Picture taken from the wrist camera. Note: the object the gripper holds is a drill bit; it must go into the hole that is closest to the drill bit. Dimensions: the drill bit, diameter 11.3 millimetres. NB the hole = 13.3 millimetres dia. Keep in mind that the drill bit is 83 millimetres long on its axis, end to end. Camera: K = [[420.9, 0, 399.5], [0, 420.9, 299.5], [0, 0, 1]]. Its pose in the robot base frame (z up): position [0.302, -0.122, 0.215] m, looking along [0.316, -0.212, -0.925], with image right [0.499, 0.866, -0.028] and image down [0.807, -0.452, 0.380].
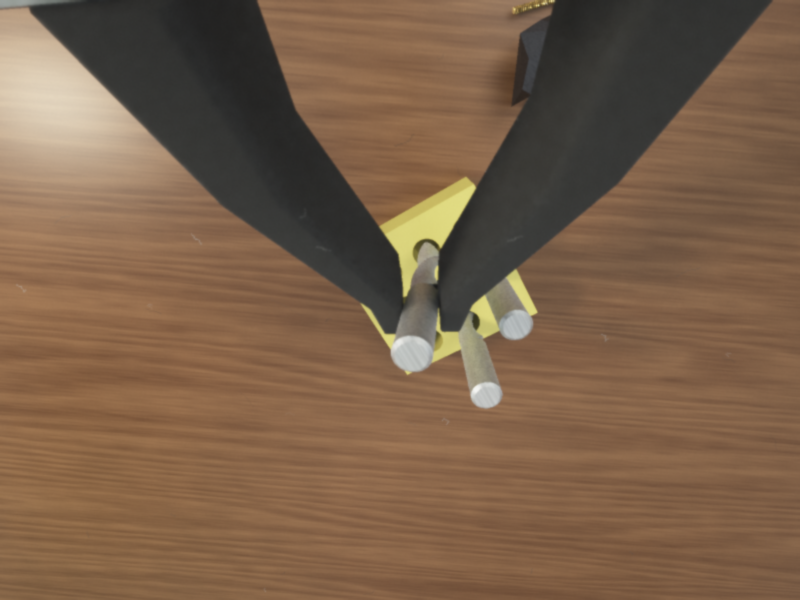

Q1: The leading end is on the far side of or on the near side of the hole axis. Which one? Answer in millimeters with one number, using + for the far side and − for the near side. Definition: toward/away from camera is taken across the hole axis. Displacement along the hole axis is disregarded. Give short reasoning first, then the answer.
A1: Leading end at [432, 252], hole at [426, 252]
Gap along the axis ≈ 11.4 mm
Pushed straight in, it lands at [431, 246]
Its miss has a component of 5.8 px to the near side
Scale that way ≈ 2.09 px/mm
Offset = 5.8 / 2.09 = 2.8 mm
=> -2.8
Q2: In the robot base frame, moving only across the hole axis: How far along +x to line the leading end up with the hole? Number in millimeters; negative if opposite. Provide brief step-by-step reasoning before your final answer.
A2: Move right ≈ -2.4 mm, along [0.36, 0.93, 0.00]
Move to the far side ≈ 2.8 mm, along [0.93, -0.36, 0.00]
x: -2.4 × 0.36 + 2.8 × 0.93 = 1.7 mm
=> 1.7
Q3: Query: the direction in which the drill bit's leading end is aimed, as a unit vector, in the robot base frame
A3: [0.00, 0.12, -0.99]
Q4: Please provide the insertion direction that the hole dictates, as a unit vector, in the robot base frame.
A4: [0.00, 0.00, -1.00]
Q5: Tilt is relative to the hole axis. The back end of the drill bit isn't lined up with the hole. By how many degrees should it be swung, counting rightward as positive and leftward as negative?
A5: +6°
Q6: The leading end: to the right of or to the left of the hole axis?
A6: right
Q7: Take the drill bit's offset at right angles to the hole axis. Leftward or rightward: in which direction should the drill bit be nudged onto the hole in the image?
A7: Leftward
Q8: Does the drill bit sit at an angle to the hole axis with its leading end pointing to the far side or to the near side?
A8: near side
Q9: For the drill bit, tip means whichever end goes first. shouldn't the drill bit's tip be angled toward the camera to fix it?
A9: no
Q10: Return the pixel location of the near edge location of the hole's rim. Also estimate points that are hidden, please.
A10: [424, 238]
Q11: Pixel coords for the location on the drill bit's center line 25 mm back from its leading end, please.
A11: [427, 274]
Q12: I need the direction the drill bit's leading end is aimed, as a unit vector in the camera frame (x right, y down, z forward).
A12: [0.13, -0.43, 0.89]
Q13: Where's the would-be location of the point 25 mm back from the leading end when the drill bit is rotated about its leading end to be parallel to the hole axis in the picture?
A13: [434, 270]
